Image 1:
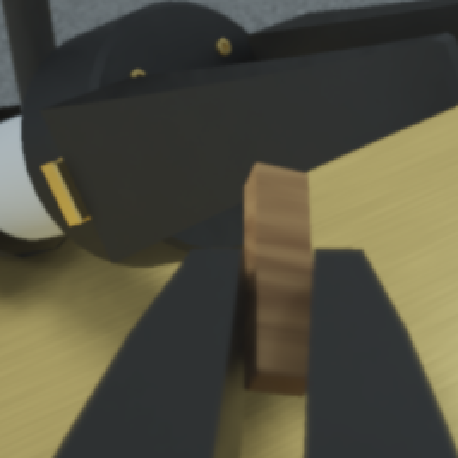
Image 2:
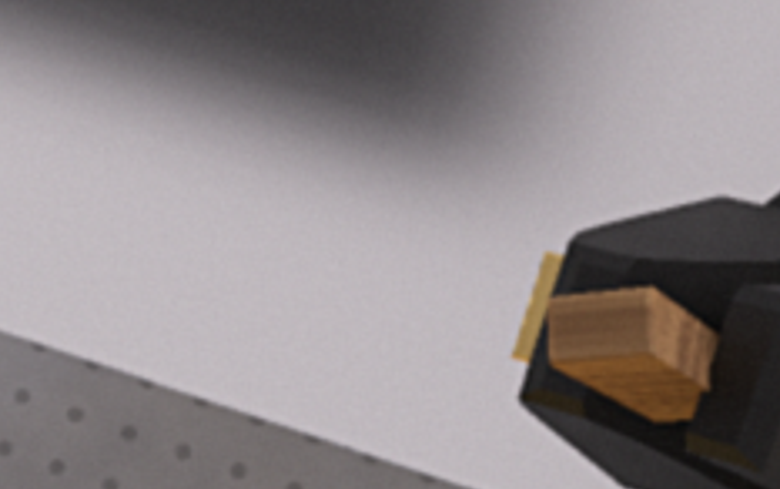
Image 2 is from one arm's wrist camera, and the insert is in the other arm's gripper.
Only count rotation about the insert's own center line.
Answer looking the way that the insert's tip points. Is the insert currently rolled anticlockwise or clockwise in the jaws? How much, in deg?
clockwise, 22.3°
